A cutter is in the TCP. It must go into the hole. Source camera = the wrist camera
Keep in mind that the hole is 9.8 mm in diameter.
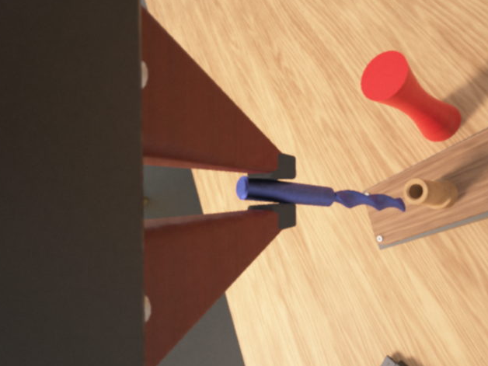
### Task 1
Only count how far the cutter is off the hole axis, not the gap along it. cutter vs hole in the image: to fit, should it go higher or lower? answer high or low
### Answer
high

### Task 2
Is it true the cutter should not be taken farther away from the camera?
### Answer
No

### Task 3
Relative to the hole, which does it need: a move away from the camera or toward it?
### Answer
away

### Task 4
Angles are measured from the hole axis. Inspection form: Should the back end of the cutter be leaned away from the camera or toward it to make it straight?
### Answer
The back end should be leaned 2° toward the camera.

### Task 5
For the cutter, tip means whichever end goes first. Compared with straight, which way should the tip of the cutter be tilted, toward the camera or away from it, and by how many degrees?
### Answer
Away from the camera, 2°
